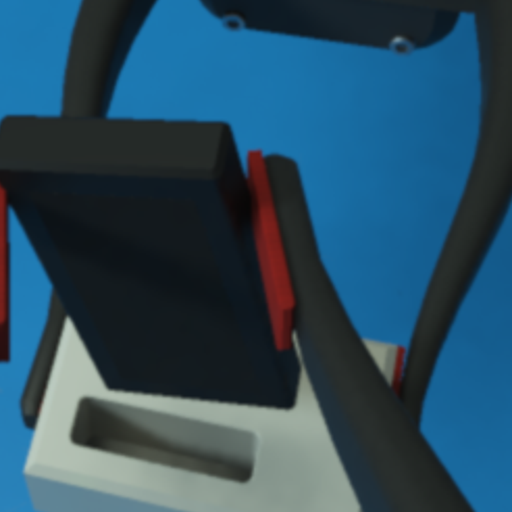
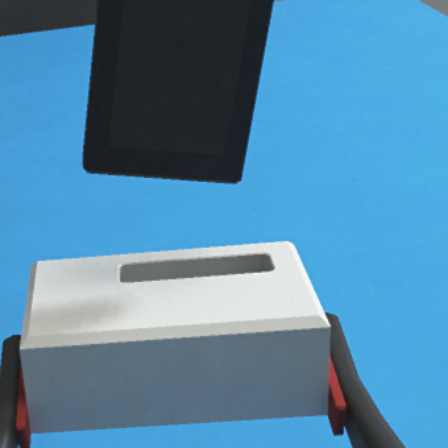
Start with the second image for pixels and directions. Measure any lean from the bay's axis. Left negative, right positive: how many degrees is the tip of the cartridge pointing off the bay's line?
-10°
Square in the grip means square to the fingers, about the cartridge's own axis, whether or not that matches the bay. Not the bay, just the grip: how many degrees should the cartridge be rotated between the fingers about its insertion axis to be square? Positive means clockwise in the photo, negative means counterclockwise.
-16°
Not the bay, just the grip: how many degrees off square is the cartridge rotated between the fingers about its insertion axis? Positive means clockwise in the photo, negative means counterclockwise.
16°
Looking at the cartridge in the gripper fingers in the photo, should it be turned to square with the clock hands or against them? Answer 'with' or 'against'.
against
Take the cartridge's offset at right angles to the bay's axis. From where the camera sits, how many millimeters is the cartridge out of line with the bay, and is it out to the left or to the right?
5.1 mm, to the left
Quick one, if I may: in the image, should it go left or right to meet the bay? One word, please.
right
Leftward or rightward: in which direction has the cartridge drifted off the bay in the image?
Leftward
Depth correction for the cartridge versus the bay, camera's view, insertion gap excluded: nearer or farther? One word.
farther
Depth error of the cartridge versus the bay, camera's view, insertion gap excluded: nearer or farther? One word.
nearer
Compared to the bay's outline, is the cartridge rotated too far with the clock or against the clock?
against
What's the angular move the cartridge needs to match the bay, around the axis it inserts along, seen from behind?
2 degrees clockwise
